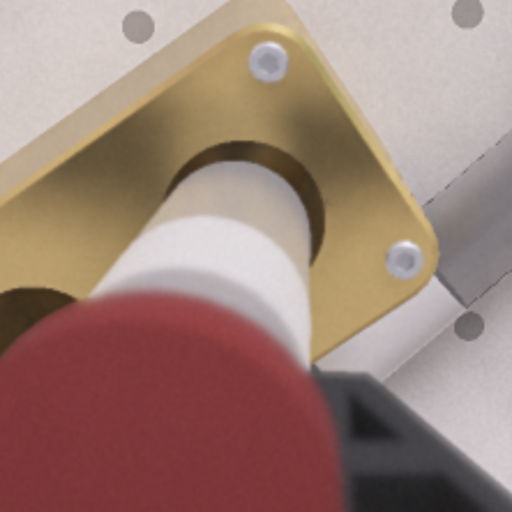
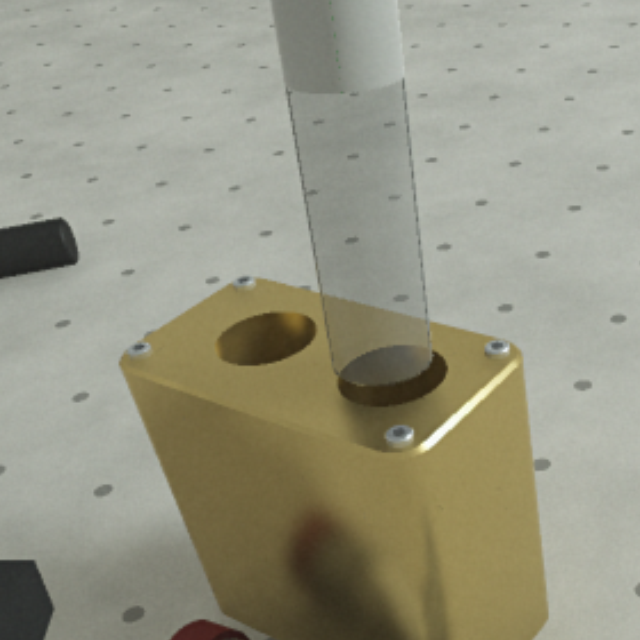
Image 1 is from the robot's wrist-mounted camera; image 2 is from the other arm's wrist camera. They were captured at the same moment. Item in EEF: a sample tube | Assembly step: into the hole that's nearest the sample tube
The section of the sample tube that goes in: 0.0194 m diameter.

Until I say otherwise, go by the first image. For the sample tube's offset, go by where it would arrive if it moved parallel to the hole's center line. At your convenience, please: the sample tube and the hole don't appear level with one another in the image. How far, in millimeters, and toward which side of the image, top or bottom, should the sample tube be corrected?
Toward the top, 1.2 mm
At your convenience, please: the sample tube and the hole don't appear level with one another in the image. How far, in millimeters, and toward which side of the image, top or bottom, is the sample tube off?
Toward the bottom, 1.2 mm
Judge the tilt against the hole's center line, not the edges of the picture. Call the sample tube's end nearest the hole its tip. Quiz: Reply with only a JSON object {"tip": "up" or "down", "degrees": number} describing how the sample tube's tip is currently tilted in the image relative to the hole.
{"tip": "down", "degrees": 4}
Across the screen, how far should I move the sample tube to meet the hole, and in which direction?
1.1 mm to the right
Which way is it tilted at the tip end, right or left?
right
